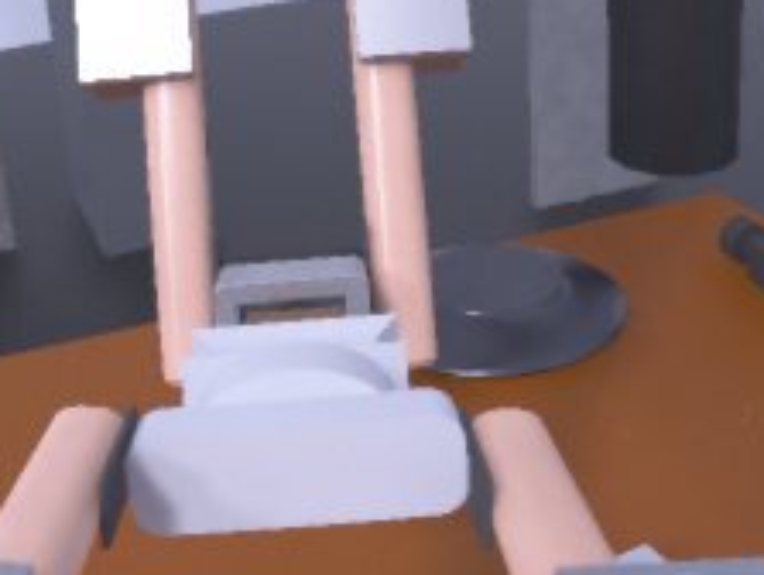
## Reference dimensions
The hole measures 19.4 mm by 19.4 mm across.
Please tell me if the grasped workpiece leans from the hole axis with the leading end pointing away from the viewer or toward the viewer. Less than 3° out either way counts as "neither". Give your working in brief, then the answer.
If it were straight, the grasped workpiece would be seen about 17° from end-on
It's seen about 17° from end-on
Its rear end leans 17 - 17 = 0°
Final answer: neither

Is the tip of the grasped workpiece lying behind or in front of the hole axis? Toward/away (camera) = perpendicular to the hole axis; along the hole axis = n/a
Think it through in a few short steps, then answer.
Leading end at (299, 355), hole at (296, 354)
Gap along the axis ≈ 4.4 mm
Pushed straight in, it lands at (299, 348)
Its miss has a component of 5.8 px toward the viewer
Scale that way ≈ 5.26 px/mm
Offset = 5.8 / 5.26 = 1.1 mm
Final answer: in front

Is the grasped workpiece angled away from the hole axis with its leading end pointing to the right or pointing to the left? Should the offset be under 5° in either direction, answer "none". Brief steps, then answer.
Leading end at (299, 355)
50 mm back along its center line: (297, 457)
If it were straight, that would be at (298, 458)
The difference has a component of 1.4 px to the left
At about 7.19 px/mm, that's 1.4 / 7.19 = 0.2 mm
Its rear end leans asin(0.2 / 50) = 0° that way
Final answer: none
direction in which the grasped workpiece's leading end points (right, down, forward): [-0.04, -0.19, 0.98]
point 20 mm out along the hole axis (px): (295, 388)
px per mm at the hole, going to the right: 5.5
